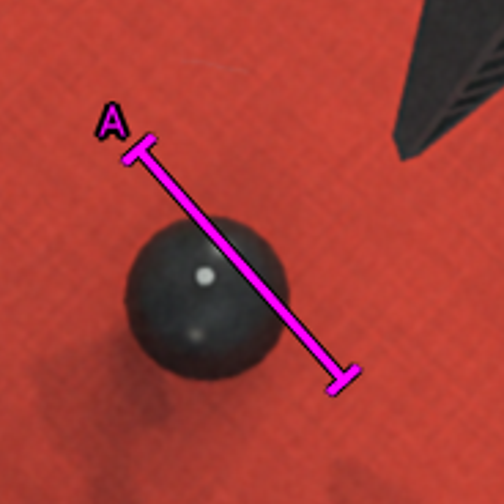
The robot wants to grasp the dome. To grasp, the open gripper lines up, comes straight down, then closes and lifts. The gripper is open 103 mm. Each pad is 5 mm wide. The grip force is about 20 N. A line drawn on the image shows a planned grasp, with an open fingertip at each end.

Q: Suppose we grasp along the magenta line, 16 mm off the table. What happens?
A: It slips out of the fingers as they lift.
